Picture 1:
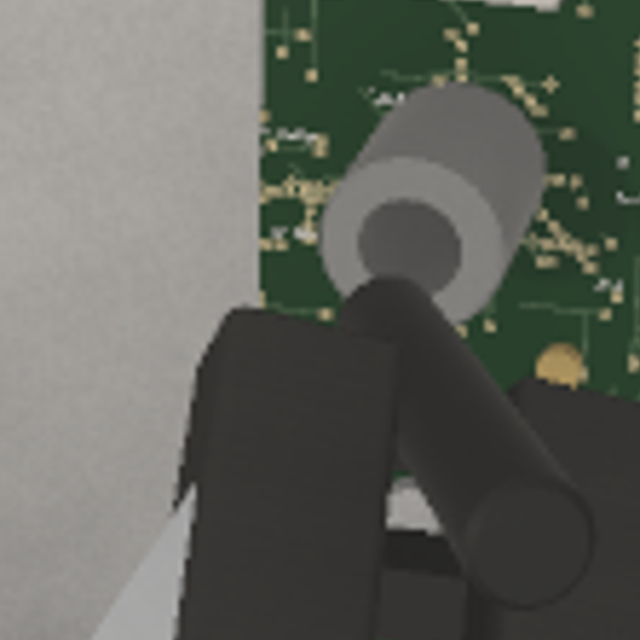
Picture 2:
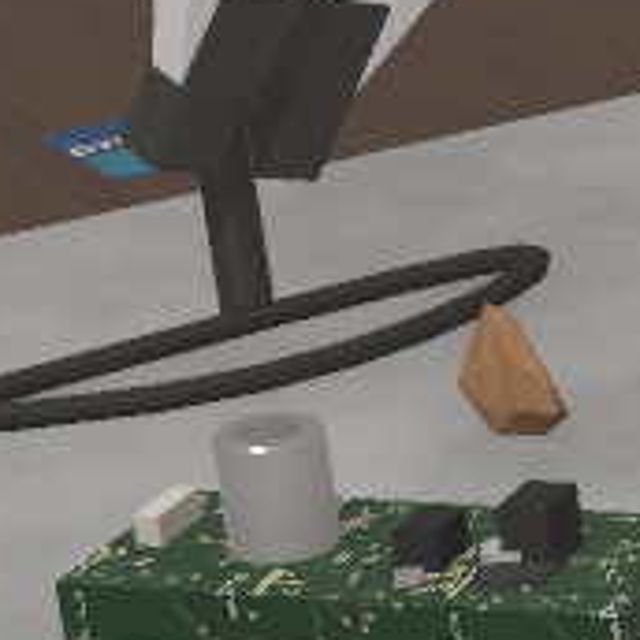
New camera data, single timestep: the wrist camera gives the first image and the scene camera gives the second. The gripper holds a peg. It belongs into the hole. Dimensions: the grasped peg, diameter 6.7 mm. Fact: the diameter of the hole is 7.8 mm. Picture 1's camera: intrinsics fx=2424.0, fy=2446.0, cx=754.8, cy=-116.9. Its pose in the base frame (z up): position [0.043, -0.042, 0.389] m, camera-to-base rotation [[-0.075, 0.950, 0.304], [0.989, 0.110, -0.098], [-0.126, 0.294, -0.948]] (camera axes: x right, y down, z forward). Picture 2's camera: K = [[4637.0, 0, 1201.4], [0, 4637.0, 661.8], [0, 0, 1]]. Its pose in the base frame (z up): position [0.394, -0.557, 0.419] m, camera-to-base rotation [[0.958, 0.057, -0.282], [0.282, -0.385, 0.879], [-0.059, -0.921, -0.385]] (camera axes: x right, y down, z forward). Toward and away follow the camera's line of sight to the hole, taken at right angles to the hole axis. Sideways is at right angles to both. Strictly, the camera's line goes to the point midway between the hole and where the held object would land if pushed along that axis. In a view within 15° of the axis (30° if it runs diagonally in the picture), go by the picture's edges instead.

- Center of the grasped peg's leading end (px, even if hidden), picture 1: (386,323)
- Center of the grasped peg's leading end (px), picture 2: (248,314)
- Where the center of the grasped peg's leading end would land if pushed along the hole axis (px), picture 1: (439,232)
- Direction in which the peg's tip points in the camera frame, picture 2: [0.17, 0.98, -0.08]

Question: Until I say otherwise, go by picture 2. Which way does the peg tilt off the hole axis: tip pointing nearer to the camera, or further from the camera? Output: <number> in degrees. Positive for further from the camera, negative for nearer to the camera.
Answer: -28
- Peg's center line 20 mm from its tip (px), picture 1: (440,406)
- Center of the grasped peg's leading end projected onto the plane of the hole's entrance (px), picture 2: (264,423)

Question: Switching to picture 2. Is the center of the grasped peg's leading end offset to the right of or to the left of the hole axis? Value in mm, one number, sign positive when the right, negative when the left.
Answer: 0
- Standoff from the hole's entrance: 14 mm

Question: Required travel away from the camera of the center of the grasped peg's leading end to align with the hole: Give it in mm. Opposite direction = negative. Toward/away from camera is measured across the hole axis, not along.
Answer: -3
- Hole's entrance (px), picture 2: (268,429)
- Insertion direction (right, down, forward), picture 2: [0.06, 0.92, 0.38]
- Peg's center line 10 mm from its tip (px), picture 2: (235,234)
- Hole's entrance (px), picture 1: (409,248)
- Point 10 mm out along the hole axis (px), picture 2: (257,352)

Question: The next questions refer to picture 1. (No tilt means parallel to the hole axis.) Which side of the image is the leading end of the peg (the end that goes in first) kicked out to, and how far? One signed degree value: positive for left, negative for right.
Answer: 15°

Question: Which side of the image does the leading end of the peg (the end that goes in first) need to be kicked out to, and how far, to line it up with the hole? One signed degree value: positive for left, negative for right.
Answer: -15°
